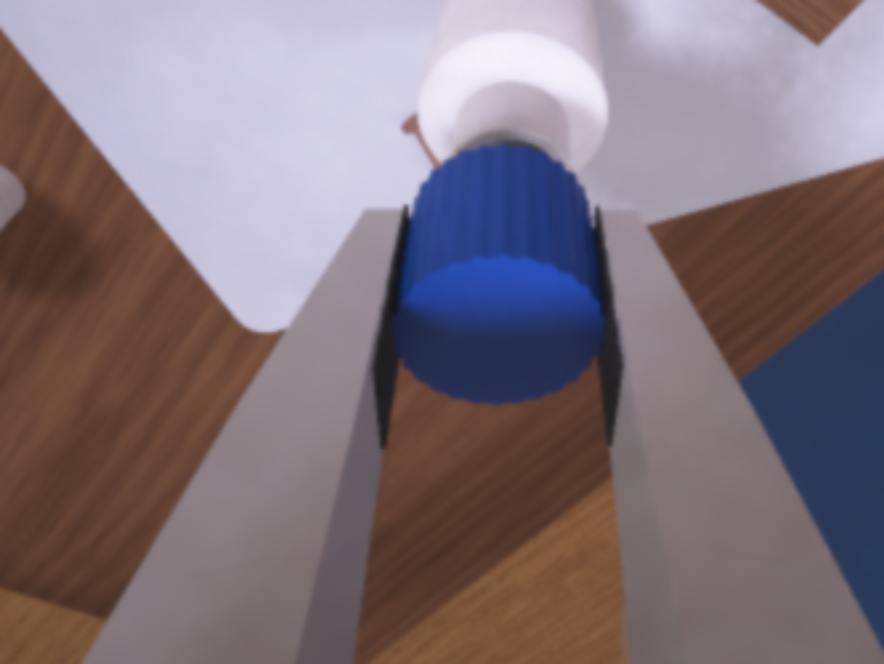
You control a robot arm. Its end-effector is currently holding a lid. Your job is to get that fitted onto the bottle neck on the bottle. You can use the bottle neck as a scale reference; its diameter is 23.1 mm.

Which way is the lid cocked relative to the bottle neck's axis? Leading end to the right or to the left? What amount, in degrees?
Left, 2 degrees

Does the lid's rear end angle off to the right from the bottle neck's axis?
Yes

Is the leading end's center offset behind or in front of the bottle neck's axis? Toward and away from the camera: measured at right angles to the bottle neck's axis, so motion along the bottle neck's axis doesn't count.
In front

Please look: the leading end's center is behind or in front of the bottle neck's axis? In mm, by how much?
In front, 1.8 mm

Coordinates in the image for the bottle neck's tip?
(509, 181)

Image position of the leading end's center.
(502, 216)

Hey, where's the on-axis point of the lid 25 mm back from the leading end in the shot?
(499, 335)

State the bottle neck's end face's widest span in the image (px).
121 px

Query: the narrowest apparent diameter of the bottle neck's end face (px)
96 px

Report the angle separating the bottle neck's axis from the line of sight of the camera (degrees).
38 degrees

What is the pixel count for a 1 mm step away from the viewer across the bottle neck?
4.4

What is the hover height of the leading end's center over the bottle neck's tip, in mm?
12.0 mm

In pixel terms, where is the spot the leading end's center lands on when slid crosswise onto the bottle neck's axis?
(506, 225)
